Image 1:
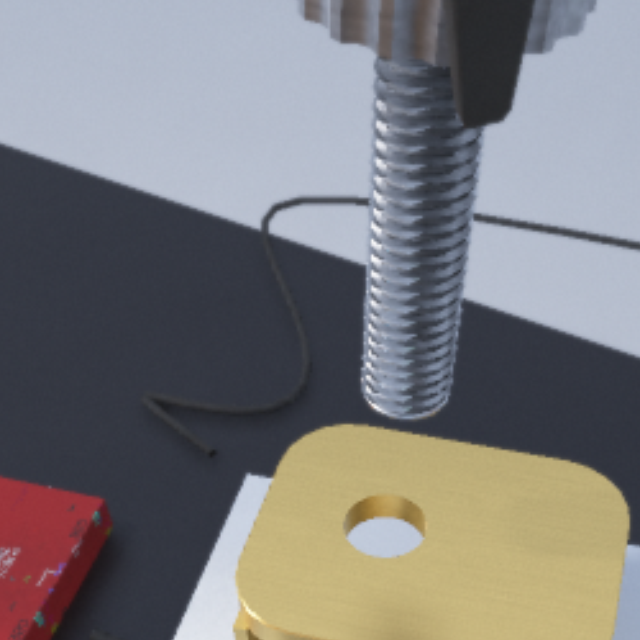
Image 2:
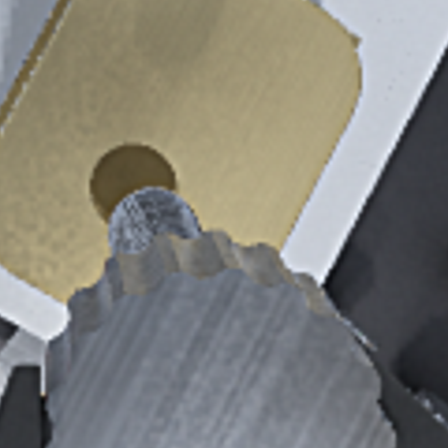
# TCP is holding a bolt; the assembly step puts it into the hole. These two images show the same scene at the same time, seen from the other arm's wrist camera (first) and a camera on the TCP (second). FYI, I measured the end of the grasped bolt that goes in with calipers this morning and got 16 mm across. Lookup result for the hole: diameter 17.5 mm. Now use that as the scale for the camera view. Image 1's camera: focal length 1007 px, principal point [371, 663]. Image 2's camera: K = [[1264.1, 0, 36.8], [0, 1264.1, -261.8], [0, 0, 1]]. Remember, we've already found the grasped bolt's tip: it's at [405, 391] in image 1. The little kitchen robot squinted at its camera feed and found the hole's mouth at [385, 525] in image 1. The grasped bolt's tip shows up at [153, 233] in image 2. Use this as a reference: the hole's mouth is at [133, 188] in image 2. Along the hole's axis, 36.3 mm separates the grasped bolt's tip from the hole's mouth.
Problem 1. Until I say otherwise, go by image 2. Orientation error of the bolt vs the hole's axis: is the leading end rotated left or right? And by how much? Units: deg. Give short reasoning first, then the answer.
Leading end at [153, 233]
50 mm back along its center line: [187, 345]
If it were straight, that would be at [175, 358]
The difference has a component of 13.8 px right
At about 7.61 px/mm, that's 13.8 / 7.61 = 1.8 mm
Its rear end leans asin(1.8 / 50) = 2° that way, so its leading end points left
Answer: left, 2°

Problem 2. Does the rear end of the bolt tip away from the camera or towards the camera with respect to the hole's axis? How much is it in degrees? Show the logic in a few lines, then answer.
If it were straight, the bolt would be seen about 18° from end-on
It's seen about 17° from end-on
Its rear end leans 18 - 17 = 1° towards the camera, so its leading end points away from the camera
Answer: towards, 1°

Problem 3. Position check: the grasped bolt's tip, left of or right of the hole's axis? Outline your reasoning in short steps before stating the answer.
Leading end at [153, 233], hole at [133, 188]
Gap along the axis ≈ 36.3 mm
Pushed straight in, it lands at [143, 173]
Its miss has a component of 11.9 px right
Scale that way ≈ 5.02 px/mm
Offset = 11.9 / 5.02 = 2.4 mm
Answer: right

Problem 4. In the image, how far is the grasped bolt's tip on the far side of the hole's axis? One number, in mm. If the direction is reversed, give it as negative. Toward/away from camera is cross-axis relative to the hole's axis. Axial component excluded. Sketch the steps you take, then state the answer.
Image 2: leading end at [153, 233], hole at [133, 188]
Image 1: leading end at [405, 391], hole at [385, 525]
Let g be the gap along the axis, d the offset away from image 2's camera, and s the offset to the right in image 2
s ≈ 2.4 mm
In image 2 it looks 7.6 mm out along the axis: 0.28 g + 0.96 d - 0.02 s = 7.6
In image 1 it looks 23.5 mm out along the axis: 0.67 g - 0.3 d - 0.68 s = 23.5
Solving: g = 36.3 mm, d = -2.6 mm
Answer: -2.6
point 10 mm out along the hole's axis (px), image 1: [385, 491]
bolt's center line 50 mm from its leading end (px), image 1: [430, 108]
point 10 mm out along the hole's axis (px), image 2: [135, 203]
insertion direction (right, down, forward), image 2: [0.04, 0.06, 1.00]
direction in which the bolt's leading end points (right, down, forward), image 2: [0.00, 0.09, 1.00]
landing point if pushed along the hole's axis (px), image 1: [401, 529]
